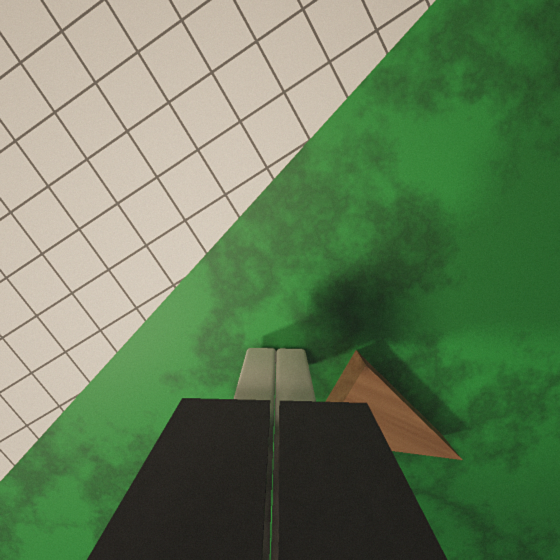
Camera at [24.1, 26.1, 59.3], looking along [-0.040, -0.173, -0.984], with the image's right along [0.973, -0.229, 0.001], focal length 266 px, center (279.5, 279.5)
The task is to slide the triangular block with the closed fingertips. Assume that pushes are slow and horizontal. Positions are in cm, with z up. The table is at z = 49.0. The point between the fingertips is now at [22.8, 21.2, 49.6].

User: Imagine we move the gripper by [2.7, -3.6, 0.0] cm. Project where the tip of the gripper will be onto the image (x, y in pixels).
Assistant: [359, 426]

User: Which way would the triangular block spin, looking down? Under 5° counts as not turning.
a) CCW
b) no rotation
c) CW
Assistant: a

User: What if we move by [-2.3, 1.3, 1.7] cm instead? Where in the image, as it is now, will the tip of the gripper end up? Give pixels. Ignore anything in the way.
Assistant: [197, 365]
